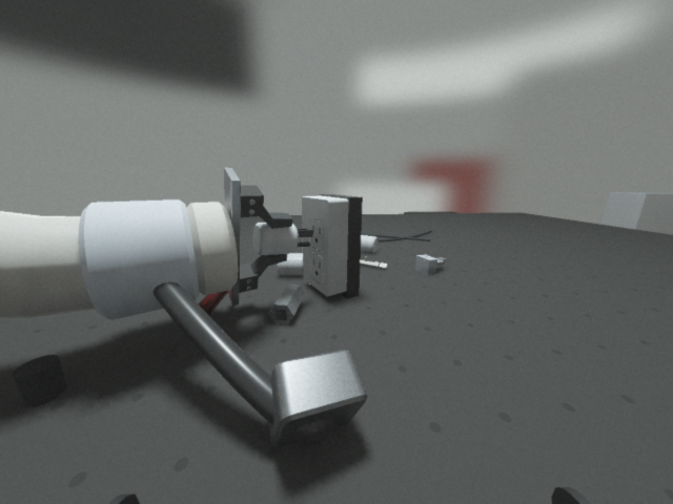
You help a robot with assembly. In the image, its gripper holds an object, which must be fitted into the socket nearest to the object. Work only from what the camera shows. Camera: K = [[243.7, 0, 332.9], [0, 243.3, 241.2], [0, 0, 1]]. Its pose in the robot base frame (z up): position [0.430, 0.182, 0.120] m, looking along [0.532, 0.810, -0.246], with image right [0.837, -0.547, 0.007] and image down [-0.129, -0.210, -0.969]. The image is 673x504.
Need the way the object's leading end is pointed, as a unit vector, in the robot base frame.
[0.99, -0.04, -0.10]
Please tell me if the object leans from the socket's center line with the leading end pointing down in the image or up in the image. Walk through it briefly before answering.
Leading end at (309, 238)
30 mm back along its center line: (279, 238)
If it were straight, that would be at (279, 242)
The difference has a component of 3.7 px up in the image
At about 1.12 px/mm, that's 3.7 / 1.12 = 3.3 mm
Its back end leans asin(3.3 / 30) = 6° that way, so its leading end points down in the image
Answer: Down
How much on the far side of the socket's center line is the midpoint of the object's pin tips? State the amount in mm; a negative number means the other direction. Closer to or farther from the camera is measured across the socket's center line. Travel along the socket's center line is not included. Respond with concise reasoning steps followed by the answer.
Leading end at (309, 238), socket at (316, 234)
Gap along the axis ≈ 11.1 mm
Pushed straight in, it lands at (319, 236)
Its miss has a component of 3.1 px towards the camera
Scale that way ≈ 0.49 px/mm
Offset = 3.1 / 0.49 = 6.3 mm
Answer: -6.3
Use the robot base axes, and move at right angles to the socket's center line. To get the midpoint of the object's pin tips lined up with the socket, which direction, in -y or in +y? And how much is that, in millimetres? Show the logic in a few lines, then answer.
Move down in the image ≈ -2.4 mm, along [0.00, -0.25, -0.97]
Move away from the camera ≈ 6.3 mm, along [0.00, 0.97, -0.25]
y: -2.4 × -0.25 + 6.3 × 0.97 = 6.7 mm
Answer: +y, 6.7 mm
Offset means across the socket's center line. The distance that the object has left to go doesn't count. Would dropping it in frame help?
No
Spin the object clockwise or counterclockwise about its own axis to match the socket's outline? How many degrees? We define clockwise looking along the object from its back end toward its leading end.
Can't tell exactly from this view: somewhere between 17 degrees clockwise and 12 degrees counterclockwise. A closer look or another angle would help.
